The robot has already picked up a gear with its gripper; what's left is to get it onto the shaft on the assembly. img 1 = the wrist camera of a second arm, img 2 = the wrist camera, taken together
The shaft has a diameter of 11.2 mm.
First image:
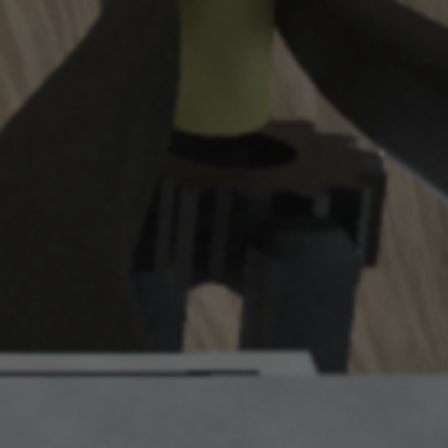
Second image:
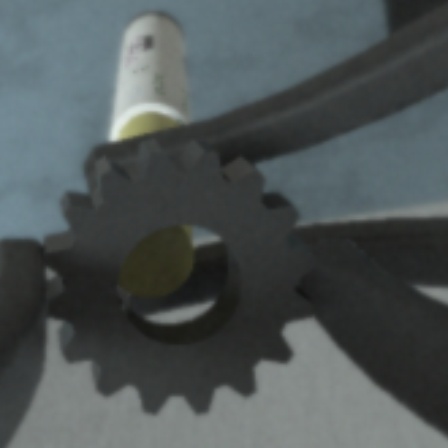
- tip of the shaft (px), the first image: (214, 112)
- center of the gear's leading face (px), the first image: (225, 146)
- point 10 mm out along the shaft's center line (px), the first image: (210, 202)
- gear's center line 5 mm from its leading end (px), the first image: (220, 194)
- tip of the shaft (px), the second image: (149, 256)
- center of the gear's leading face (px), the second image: (170, 266)
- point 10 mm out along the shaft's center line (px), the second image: (148, 284)
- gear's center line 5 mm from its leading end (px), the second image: (175, 276)
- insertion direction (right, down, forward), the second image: [0.11, -0.30, 0.95]
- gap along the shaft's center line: 2.6 mm
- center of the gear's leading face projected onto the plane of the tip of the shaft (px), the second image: (169, 259)
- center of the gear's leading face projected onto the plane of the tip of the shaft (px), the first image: (226, 122)

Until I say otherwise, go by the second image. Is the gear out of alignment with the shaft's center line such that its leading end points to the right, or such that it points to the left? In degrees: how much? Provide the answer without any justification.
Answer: 7° left

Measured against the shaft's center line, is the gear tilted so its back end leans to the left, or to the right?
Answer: right

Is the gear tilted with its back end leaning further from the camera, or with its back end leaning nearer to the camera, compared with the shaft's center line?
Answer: nearer

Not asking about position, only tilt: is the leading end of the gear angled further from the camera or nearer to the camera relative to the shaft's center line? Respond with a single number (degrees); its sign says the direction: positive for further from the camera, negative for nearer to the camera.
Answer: 6

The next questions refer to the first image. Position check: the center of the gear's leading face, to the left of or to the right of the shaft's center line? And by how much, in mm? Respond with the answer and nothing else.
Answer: 1.3 mm right

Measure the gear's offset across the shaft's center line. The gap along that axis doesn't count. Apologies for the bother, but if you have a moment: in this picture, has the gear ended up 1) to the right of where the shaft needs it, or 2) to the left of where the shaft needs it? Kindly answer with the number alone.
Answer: 1
